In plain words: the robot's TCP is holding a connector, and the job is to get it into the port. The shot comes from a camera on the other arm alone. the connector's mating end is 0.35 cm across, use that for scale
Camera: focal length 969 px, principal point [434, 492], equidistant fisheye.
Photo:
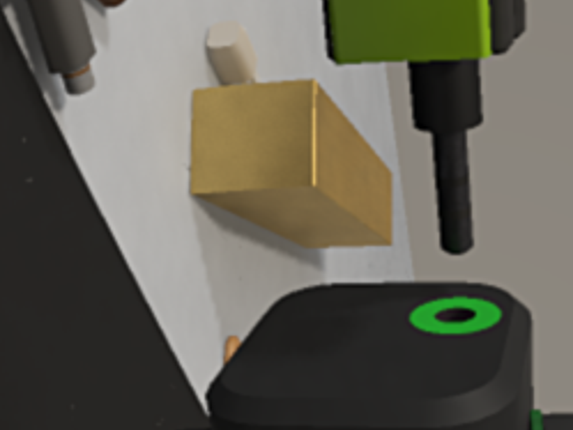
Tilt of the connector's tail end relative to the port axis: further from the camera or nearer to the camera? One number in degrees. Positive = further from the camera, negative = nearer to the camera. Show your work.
If it were straight, the connector would be seen about 71° from end-on
It's seen about 65° from end-on
Its tail end leans 71 - 65 = 6° nearer to the camera, so its tip points further from the camera
Final answer: -6

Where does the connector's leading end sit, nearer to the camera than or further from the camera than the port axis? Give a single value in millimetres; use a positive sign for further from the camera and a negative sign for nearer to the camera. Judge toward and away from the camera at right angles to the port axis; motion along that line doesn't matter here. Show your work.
Tip at [457, 250], port at [455, 315]
Gap along the axis ≈ 4.7 mm
Pushed straight in, it lands at [459, 291]
Its miss has a component of 23.3 px further from the camera
Scale that way ≈ 3.64 px/mm
Offset = 23.3 / 3.64 = 6.4 mm
Final answer: 6.4
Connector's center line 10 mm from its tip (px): [450, 160]
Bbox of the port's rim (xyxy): [434, 307, 476, 323]
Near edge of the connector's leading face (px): [457, 255]
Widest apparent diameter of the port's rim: 43 px
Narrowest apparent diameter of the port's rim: 16 px
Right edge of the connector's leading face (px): [469, 249]
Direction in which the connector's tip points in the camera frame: [0.07, 0.77, 0.63]
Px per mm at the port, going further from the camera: 3.9
